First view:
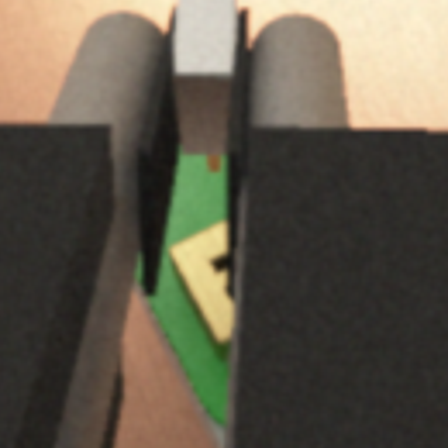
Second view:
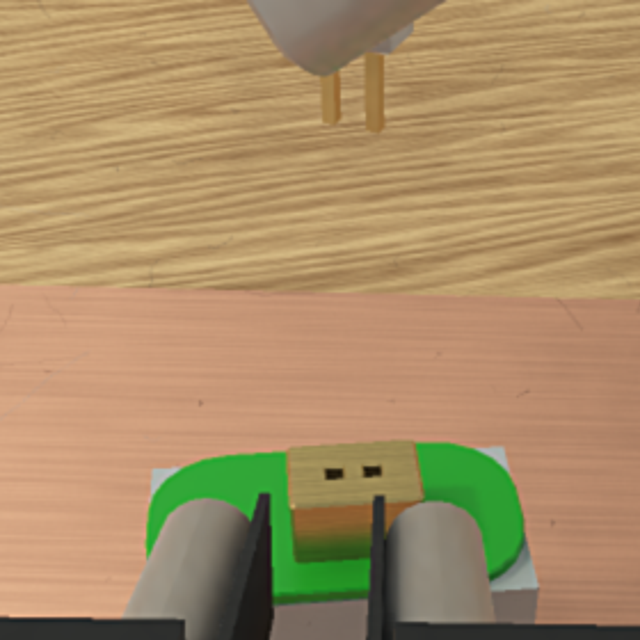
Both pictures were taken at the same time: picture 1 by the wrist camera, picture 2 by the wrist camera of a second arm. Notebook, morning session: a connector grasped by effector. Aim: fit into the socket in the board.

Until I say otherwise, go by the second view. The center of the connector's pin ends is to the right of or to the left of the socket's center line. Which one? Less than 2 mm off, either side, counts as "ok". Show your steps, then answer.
Tip at x=353, y=125, socket at x=353, y=471
Gap along the axis ≈ 48.6 mm
Pushed straight in, it lands at x=362, y=473
Its miss has a component of 8.1 px to the right
Scale that way ≈ 7.51 px/mm
Offset = 8.1 / 7.51 = 1.1 mm
So: ok
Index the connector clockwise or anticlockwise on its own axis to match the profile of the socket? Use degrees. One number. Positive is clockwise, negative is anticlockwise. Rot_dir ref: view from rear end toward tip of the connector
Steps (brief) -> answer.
Across its tip, its midline runs from x=325, y=119 to x=381, y=130
Matched to the socket, that would run from x=322, y=126 to x=384, y=123
So it's rolled about 30° clockwise
So: -30
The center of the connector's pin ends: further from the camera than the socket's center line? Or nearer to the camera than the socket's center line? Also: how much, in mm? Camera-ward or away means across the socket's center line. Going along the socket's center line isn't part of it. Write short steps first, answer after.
The second view: tip at x=353, y=125, socket at x=353, y=471
The first view: tip at x=215, y=147, socket at x=227, y=277
Let g be the gap along the axis, d the offset away from the second view's camera, and s the offset to the right in the second view
s ≈ 1.1 mm
In the second view it looks 36.6 mm out along the axis: 0.76 g + 0.65 d = 36.6
In the first view it looks -0.2 mm across the axis (right is positive): 0.94 d + 0.34 s = -0.2
Solving: g = 48.7 mm, d = -0.6 mm
So: nearer, 0.6 mm
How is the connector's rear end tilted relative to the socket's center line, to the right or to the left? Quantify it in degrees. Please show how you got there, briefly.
Tip at x=353, y=125
10 mm back along its center line: x=350, y=30
If it were straight, that would be at x=350, y=30
The difference has a component of 0.0 px to the right
At about 9.95 px/mm, that's 0.0 / 9.95 = 0.0 mm
Its rear end leans asin(0.0 / 10) = 0° that way
So: 0 degrees
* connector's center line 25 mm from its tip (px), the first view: x=206, y=40
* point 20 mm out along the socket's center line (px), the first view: x=223, y=228
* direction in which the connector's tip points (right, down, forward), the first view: [0.00, 0.51, 0.86]
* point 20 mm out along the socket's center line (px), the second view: x=350, y=346
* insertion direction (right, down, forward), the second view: [0.01, 0.72, 0.69]
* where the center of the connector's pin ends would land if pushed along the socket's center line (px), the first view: x=227, y=284
